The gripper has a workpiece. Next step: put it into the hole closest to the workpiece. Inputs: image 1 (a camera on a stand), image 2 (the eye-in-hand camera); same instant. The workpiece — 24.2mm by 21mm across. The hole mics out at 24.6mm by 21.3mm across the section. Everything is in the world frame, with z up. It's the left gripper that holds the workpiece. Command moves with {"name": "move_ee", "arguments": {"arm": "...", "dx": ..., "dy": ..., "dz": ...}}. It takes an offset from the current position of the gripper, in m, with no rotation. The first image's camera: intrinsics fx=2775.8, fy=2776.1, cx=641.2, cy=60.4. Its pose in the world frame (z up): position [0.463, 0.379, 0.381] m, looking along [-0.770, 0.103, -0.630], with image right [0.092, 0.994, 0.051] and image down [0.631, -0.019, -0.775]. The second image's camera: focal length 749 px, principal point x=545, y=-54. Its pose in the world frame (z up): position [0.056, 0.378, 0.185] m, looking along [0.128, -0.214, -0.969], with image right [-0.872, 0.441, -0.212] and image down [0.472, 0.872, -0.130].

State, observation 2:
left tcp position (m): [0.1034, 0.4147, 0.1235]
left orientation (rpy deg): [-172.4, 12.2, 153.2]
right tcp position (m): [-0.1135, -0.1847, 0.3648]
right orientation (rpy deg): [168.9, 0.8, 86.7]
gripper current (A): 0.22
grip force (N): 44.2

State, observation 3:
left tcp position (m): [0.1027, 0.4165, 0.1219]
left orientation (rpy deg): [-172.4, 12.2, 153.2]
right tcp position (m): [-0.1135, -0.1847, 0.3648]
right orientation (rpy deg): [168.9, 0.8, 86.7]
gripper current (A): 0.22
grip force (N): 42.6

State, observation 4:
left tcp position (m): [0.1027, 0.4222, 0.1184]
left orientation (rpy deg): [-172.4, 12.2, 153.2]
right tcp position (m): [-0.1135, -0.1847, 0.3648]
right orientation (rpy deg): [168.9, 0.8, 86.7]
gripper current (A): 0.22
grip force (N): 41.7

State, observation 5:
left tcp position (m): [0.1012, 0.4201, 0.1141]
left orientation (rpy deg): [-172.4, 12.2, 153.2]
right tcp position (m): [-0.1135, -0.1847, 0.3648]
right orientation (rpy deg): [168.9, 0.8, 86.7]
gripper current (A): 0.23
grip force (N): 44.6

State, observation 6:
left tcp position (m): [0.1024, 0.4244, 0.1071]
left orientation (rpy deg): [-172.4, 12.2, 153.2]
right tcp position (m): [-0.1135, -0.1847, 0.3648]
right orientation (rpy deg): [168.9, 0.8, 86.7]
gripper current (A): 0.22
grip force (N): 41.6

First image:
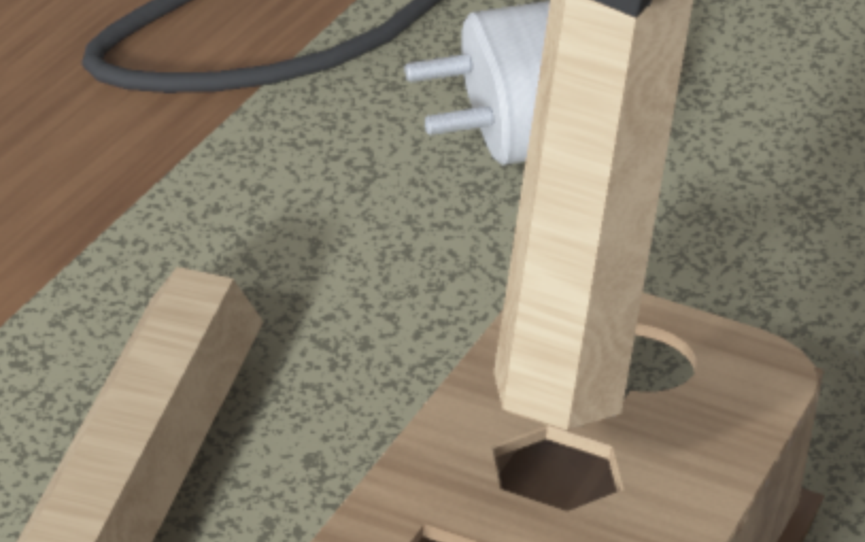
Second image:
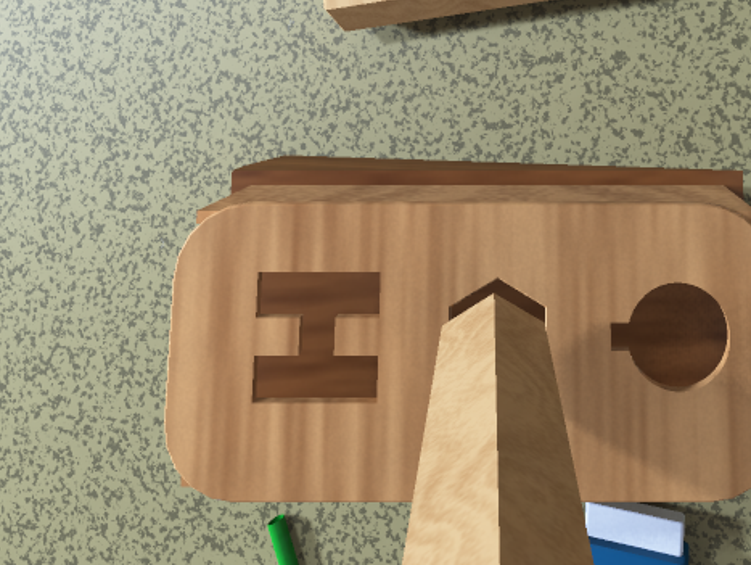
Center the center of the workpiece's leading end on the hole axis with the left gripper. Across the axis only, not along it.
{"name": "move_ee", "arguments": {"arm": "left", "dx": 0.0008, "dy": 0.0017, "dz": 0.0000}}
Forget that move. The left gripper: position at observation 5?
[0.1012, 0.4201, 0.1141]
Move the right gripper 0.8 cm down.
{"name": "move_ee", "arguments": {"arm": "right", "dx": 0.0000, "dy": 0.0000, "dz": -0.0080}}
